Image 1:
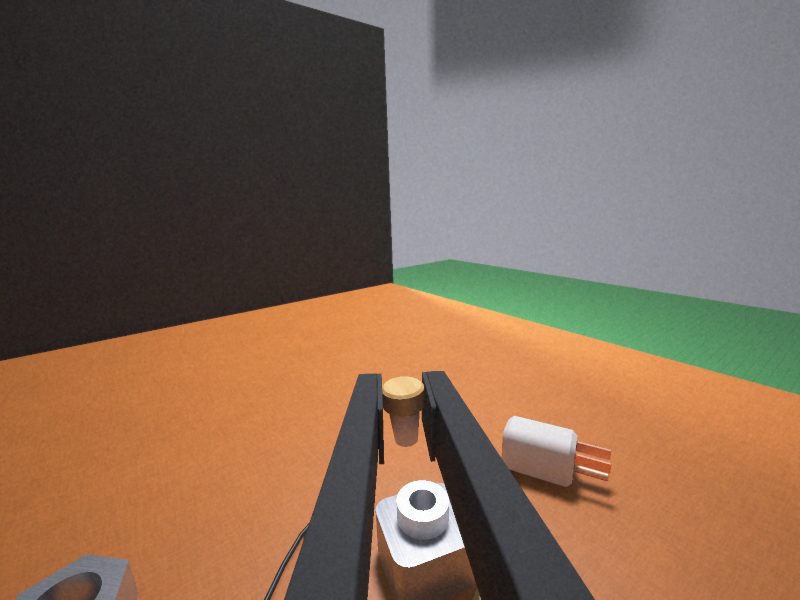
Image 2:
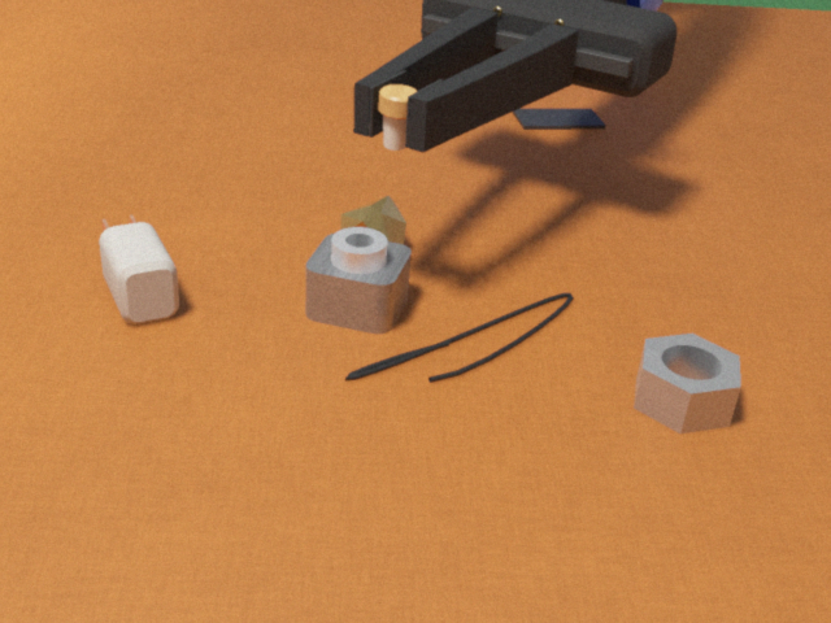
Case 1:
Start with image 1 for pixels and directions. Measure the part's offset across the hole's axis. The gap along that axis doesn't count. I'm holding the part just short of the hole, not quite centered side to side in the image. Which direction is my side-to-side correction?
Rightward.

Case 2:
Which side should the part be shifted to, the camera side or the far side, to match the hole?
The far side, 13.3 mm.

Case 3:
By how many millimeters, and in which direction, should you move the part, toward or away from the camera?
13.3 mm away from the camera

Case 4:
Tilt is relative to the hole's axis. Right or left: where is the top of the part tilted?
left
